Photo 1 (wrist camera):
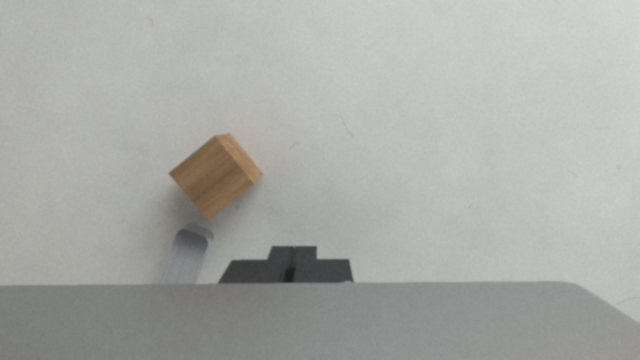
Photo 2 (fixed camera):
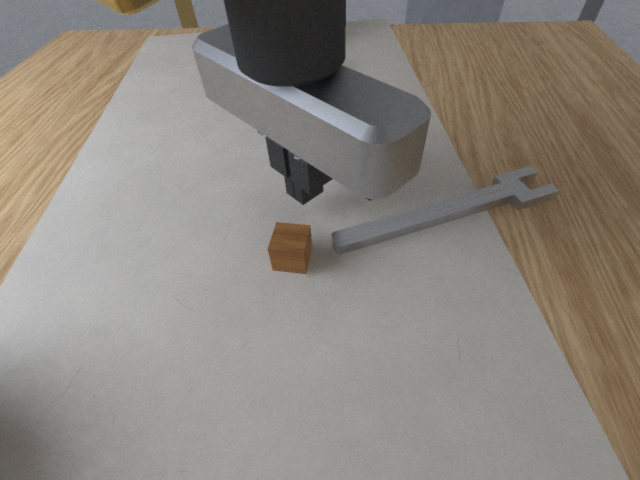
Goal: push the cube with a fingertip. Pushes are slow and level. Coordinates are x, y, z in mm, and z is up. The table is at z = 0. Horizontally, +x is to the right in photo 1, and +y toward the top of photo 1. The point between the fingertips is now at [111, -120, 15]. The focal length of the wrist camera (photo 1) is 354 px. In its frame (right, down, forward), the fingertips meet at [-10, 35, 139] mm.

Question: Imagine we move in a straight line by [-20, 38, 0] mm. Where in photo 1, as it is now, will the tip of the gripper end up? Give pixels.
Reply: [240, 173]

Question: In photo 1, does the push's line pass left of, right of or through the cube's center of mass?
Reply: Right of it

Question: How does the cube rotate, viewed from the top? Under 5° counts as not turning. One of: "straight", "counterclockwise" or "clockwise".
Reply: counterclockwise
